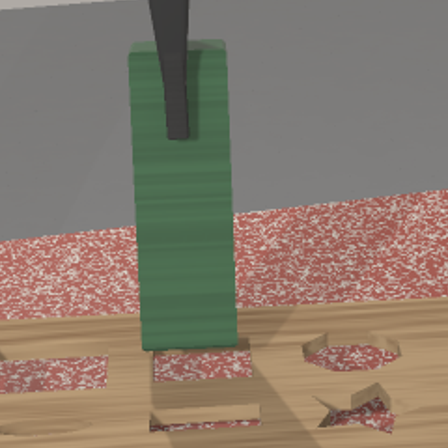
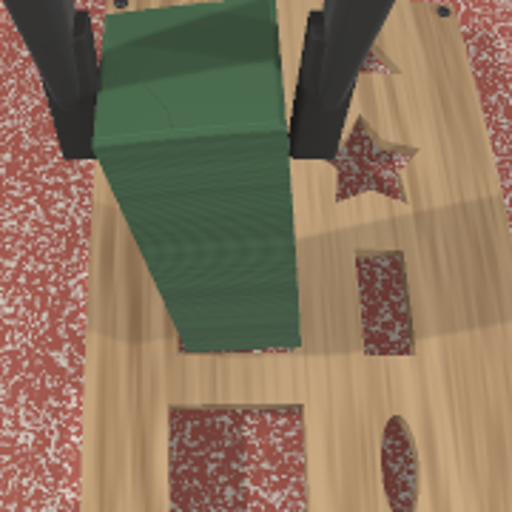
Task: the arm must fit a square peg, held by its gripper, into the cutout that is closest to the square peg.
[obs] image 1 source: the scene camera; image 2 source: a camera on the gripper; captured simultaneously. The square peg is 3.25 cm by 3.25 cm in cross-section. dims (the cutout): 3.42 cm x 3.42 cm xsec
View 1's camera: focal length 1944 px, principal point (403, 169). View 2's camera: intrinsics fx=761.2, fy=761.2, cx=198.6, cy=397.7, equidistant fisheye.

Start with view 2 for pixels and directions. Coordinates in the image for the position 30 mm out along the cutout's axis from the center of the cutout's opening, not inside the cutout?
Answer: (237, 254)

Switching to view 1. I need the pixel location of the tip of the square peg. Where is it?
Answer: (190, 337)

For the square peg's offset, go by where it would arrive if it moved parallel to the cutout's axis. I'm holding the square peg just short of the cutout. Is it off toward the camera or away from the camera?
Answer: It's off toward the camera.

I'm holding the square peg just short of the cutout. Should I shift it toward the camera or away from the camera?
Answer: I should shift it away from the camera.

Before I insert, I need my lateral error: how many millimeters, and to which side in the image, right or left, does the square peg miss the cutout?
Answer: 3.8 mm, left

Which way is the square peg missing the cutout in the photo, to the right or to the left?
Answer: It's missing it to the left.

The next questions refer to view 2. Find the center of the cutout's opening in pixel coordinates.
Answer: (233, 300)

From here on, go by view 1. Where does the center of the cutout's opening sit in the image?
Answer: (202, 358)

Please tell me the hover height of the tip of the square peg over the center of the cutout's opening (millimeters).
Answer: 9.3

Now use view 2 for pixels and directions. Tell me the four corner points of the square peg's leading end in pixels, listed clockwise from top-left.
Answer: (192, 257), (292, 251), (297, 345), (191, 350)

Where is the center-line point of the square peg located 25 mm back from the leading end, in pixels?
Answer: (234, 260)

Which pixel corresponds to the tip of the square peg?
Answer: (243, 299)

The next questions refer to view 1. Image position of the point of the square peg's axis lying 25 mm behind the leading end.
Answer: (187, 267)

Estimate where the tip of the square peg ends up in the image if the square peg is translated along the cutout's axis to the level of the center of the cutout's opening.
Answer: (191, 362)

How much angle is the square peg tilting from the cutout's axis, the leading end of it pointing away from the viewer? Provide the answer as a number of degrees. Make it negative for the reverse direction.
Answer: -8

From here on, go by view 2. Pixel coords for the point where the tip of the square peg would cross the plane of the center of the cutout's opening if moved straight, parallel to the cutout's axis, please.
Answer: (241, 312)

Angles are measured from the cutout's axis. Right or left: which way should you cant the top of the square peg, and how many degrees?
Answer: Right, 8 degrees

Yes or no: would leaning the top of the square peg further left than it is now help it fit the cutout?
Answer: no
